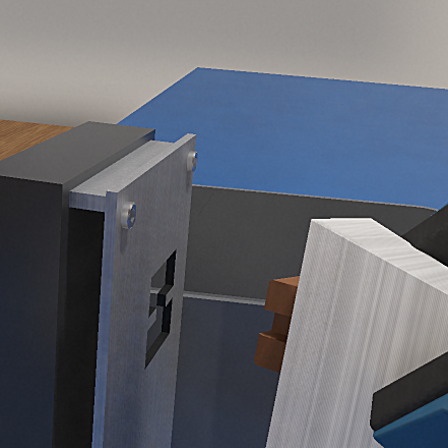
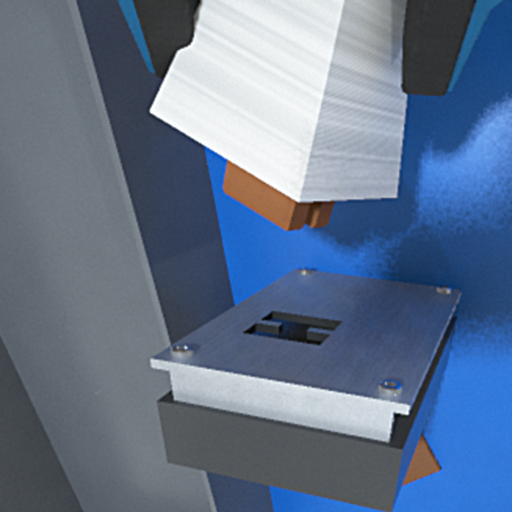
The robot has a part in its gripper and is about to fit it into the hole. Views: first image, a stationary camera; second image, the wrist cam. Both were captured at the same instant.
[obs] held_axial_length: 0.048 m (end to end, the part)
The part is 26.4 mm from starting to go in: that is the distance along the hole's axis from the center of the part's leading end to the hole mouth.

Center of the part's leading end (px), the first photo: (278, 317)
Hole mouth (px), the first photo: (161, 307)
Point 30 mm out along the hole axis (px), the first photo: (291, 329)
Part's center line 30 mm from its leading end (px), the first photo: (409, 356)
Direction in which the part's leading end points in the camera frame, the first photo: [-0.82, -0.20, 0.54]
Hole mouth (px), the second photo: (294, 326)
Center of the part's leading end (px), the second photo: (276, 210)
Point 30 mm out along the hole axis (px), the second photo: (296, 193)
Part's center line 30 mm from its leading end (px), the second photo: (317, 44)
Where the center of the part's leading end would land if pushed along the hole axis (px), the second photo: (277, 324)
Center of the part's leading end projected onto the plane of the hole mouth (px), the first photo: (166, 298)

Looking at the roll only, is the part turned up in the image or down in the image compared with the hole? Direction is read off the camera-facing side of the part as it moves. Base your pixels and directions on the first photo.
Up

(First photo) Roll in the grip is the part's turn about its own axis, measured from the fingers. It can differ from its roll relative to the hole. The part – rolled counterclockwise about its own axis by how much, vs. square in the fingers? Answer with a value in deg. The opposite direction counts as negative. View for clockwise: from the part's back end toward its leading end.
-31

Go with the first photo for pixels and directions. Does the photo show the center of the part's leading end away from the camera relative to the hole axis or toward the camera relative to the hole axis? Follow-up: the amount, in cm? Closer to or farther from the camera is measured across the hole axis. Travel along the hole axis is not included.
Away, 0.43 cm

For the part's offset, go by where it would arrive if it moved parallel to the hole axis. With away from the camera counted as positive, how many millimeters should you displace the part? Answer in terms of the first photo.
-4.3 mm

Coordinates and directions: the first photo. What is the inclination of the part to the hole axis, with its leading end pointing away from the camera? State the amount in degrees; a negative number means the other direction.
+17

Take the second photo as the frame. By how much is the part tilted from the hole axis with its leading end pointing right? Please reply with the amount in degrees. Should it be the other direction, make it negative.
-17

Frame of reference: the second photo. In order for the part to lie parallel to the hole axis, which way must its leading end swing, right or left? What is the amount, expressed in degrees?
Right, 17°

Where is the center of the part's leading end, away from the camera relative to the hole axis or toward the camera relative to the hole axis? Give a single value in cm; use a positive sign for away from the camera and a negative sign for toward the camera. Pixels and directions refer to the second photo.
+0.12

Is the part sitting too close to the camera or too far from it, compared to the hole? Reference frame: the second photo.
Too far
